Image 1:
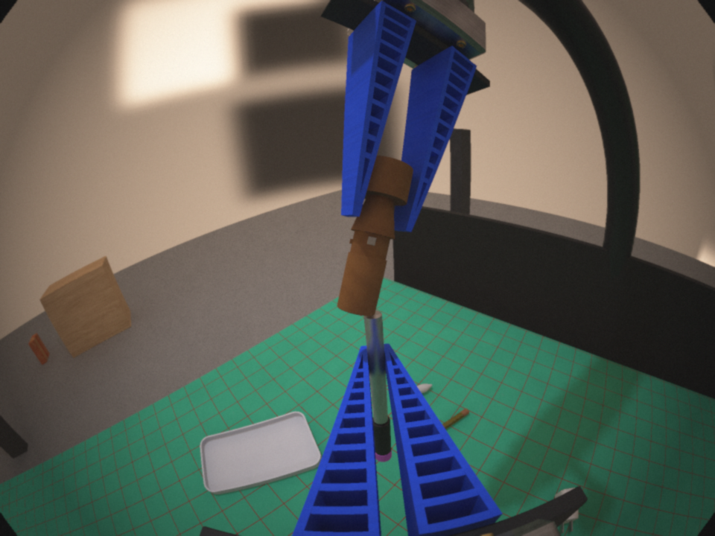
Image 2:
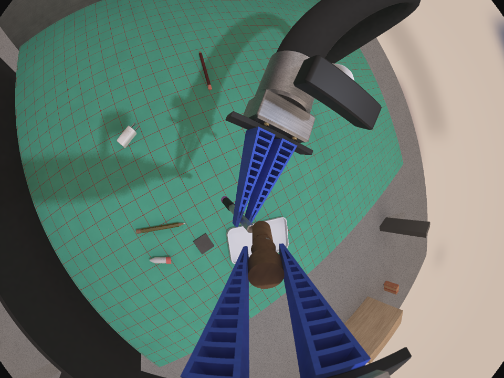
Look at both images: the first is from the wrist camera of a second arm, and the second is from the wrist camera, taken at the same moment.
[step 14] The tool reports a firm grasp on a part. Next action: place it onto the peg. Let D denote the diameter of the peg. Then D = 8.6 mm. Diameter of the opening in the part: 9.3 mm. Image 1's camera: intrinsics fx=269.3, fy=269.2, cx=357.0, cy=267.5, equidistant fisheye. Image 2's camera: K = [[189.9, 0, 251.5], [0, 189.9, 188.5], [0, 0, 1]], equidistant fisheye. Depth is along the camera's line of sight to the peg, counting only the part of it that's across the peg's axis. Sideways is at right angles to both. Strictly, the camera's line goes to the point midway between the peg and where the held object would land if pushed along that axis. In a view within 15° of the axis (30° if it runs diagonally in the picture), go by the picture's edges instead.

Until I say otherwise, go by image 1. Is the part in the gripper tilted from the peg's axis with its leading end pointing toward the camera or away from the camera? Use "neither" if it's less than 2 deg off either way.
Toward
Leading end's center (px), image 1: [355, 310]
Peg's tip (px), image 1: [372, 312]
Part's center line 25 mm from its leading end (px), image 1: [368, 254]
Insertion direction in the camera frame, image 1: [0.09, 0.96, 0.26]
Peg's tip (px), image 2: [251, 229]
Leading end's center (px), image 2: [261, 228]
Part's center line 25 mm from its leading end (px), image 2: [262, 243]
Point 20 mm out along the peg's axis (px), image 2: [260, 238]
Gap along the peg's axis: 3.8 mm
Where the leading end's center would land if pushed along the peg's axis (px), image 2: [259, 227]
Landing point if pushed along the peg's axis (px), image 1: [356, 317]
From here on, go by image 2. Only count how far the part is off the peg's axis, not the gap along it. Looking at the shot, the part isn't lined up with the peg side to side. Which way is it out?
Right
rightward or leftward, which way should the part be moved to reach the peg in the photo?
leftward
